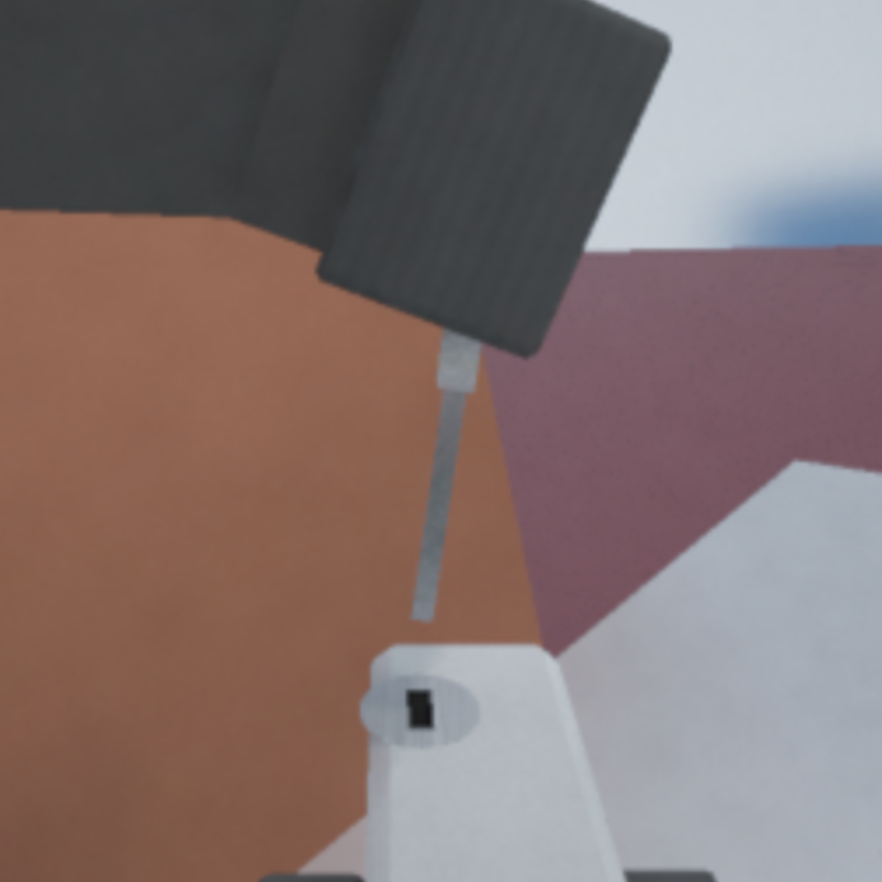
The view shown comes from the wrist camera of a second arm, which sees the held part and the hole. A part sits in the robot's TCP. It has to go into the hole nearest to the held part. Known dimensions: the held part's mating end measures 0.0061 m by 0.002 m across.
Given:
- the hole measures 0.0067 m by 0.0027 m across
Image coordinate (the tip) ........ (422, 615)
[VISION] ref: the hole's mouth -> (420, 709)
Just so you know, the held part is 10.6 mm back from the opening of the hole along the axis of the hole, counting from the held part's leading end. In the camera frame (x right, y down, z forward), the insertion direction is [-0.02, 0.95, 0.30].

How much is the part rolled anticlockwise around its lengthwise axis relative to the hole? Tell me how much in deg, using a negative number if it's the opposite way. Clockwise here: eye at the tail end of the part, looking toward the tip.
-7

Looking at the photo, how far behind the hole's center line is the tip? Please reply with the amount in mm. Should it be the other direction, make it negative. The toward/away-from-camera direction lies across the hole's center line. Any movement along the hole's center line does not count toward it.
0.0

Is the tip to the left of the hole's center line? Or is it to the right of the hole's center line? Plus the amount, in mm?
0.0 mm

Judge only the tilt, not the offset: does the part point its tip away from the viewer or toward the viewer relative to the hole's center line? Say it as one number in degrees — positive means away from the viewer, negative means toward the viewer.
1
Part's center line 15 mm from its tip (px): (443, 473)
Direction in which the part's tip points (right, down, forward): [-0.13, 0.94, 0.32]
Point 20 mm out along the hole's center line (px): (424, 526)
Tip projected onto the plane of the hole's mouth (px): (420, 709)
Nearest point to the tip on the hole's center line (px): (422, 615)
